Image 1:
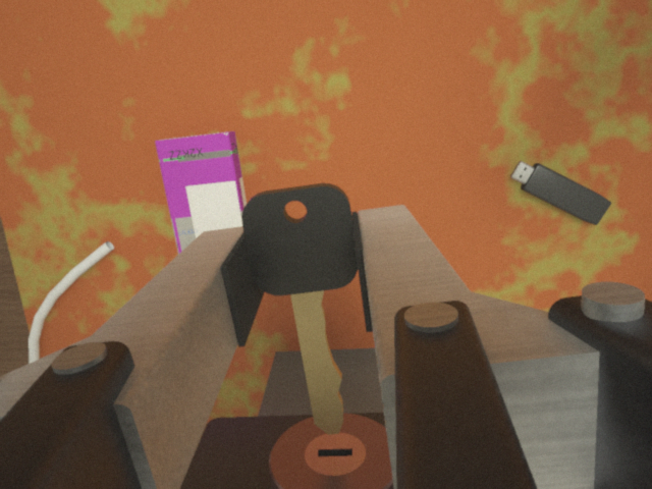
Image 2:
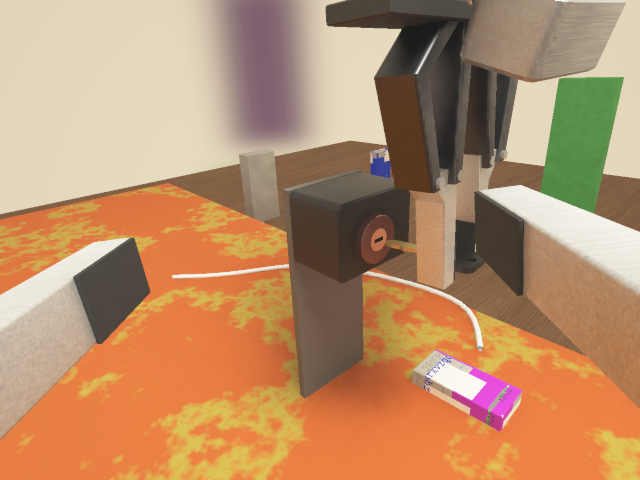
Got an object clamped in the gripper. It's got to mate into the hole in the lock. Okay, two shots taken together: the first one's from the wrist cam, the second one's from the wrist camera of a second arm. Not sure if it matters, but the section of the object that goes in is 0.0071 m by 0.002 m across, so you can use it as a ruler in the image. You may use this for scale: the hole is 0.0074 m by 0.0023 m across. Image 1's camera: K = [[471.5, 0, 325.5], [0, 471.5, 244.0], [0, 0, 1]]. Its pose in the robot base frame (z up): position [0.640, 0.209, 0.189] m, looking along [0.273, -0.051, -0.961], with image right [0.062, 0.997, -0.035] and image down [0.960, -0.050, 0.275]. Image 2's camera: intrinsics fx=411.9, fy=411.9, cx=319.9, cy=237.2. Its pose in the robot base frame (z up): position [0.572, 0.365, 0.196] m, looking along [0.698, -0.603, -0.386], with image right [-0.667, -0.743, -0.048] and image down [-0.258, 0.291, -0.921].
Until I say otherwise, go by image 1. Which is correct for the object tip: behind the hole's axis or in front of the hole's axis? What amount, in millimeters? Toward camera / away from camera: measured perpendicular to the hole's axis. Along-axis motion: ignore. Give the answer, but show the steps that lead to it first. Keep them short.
Image 1: tip at [333, 430], hole at [335, 452]
Image 2: tip at [386, 242], hole at [378, 239]
Let g be the gap along the axis, d the offset away from image 1's camera, and s the offset to the right in image 1
s ≈ 0.0 mm
In image 1 it looks 4.2 mm out along the axis: 0.77 g + 0.64 d = 4.2
In image 2 it looks 0.0 mm across the axis (down is positive): 0.84 d + 0.54 s = 0.0
Solving: g = 5.5 mm, d = 0.0 mm
Answer: 0.0 mm

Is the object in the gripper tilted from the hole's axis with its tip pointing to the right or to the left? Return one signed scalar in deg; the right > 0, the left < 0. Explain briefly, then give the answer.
Tip at [333, 430]
50 mm back along its center line: [294, 200]
If it were straight, that would be at [317, 196]
The difference has a component of 23.5 px to the left
At about 5.57 px/mm, that's 23.5 / 5.57 = 4.2 mm
Its rear end leans asin(4.2 / 50) = 5° that way, so its tip points to the right
Answer: 5

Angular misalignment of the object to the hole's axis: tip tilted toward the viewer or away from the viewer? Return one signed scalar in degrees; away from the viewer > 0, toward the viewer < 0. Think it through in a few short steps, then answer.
Tip at [333, 430]
50 mm back along its center line: [294, 200]
If it were straight, that would be at [317, 196]
The difference has a component of 2.0 px toward the viewer
At about 0.99 px/mm, that's 2.0 / 0.99 = 2.0 mm
Its rear end leans asin(2.0 / 50) = 2° that way, so its tip points away from the viewer
Answer: 2
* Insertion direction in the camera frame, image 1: [0.06, 0.96, 0.27]
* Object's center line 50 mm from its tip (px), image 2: [475, 263]
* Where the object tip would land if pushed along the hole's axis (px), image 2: [378, 239]
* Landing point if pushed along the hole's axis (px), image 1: [335, 452]

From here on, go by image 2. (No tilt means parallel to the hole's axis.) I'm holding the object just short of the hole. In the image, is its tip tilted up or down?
Down

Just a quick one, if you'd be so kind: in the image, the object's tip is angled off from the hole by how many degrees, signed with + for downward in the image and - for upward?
+5°
